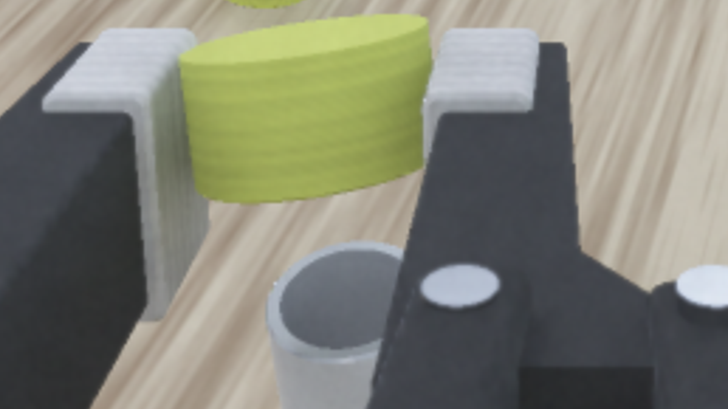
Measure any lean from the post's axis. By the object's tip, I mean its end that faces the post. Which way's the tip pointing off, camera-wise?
Toward the camera.

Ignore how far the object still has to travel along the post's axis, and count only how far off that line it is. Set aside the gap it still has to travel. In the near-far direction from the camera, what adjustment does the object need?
Move it nearer the camera.

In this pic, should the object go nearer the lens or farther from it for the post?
Nearer

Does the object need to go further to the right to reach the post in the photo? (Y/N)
Y

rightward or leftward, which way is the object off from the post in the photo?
leftward

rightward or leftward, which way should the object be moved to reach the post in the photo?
rightward
